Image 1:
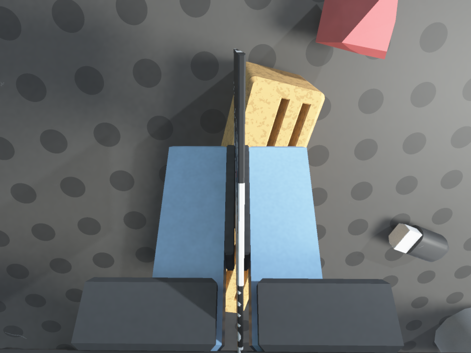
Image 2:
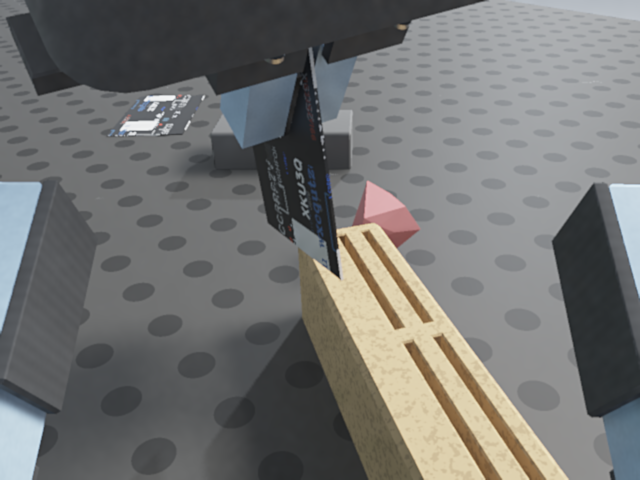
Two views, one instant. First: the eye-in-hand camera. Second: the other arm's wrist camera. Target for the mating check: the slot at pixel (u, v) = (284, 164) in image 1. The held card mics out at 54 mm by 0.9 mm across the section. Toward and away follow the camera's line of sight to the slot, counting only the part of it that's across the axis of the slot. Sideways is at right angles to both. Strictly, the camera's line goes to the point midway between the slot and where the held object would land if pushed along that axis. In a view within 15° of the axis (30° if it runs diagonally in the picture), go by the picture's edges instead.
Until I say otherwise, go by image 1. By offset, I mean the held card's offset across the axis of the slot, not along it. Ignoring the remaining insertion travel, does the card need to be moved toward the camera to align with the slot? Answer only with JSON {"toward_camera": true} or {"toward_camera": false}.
{"toward_camera": false}

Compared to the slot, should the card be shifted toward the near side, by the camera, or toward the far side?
Toward the far side, 28.5 mm.

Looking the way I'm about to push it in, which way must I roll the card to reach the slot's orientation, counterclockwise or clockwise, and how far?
Clockwise, 14°.

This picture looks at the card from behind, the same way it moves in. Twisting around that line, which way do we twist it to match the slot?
Clockwise.

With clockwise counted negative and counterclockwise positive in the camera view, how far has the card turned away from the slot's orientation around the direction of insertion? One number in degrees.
+14°

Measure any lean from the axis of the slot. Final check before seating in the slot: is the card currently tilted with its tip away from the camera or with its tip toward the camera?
It is tilted with its tip 7° away from the camera.

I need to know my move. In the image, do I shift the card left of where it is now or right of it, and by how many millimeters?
Right of it, 13.5 mm

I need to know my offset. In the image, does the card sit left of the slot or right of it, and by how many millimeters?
Left of it, 13.5 mm
